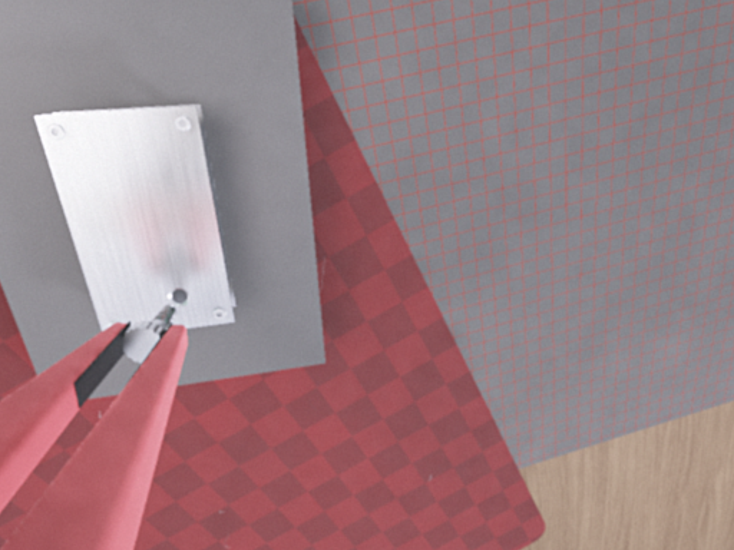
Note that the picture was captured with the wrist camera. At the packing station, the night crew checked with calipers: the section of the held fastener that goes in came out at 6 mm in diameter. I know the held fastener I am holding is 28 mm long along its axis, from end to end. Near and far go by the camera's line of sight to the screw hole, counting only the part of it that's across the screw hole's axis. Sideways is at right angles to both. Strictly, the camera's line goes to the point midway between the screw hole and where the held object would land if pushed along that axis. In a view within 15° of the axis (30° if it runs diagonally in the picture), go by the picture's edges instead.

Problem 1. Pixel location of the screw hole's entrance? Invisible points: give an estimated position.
(179, 297)

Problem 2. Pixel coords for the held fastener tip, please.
(169, 310)

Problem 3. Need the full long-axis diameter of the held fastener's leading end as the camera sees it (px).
15 px

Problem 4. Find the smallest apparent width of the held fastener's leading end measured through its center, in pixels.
13 px

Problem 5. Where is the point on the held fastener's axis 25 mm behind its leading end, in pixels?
(146, 341)

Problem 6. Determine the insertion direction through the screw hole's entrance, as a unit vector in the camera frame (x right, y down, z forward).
[-0.20, -0.40, 0.90]

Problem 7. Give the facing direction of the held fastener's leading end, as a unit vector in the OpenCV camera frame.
[-0.04, -0.39, 0.92]

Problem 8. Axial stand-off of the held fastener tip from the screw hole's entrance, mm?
13.6 mm

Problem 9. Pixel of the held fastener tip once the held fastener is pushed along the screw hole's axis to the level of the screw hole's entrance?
(175, 296)

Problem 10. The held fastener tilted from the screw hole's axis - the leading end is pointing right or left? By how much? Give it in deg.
Right, 9°

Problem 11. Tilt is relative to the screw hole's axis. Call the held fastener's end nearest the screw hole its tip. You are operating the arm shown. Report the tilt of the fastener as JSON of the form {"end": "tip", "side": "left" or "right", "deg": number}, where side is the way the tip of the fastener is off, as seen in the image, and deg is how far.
{"end": "tip", "side": "right", "deg": 9}

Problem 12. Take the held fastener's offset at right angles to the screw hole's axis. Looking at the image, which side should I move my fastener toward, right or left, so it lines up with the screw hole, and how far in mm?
Right, 1.6 mm
